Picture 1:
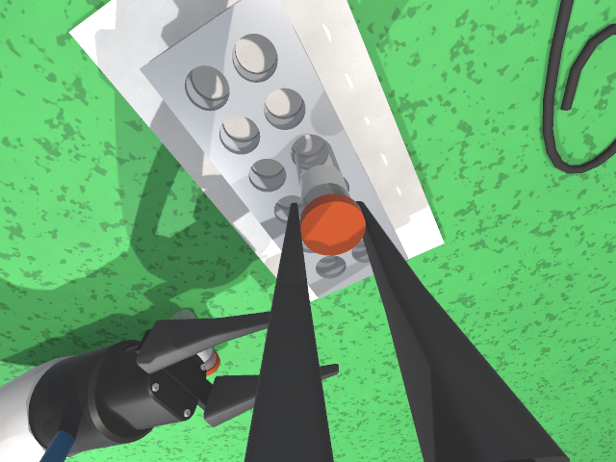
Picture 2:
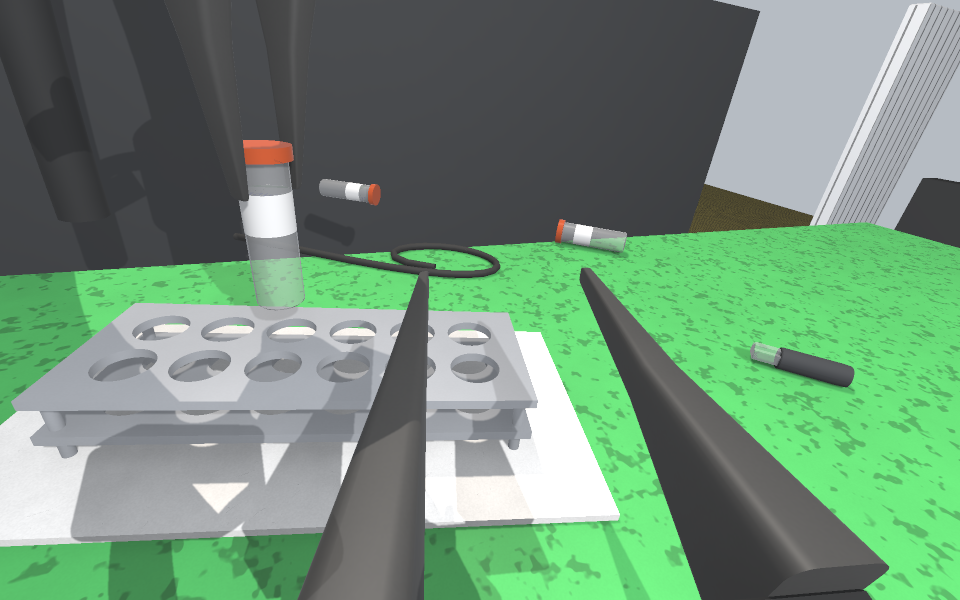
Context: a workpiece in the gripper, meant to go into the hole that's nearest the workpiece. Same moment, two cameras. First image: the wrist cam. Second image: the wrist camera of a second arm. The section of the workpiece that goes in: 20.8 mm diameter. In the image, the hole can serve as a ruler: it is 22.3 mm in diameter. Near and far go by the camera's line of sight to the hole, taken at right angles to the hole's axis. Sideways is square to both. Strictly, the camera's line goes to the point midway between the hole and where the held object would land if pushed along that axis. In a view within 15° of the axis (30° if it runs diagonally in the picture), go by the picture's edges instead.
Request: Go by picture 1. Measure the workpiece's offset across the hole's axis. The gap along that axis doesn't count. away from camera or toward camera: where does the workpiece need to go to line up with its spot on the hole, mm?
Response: away from camera, 4.6 mm

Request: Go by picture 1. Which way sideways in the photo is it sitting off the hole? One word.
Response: right
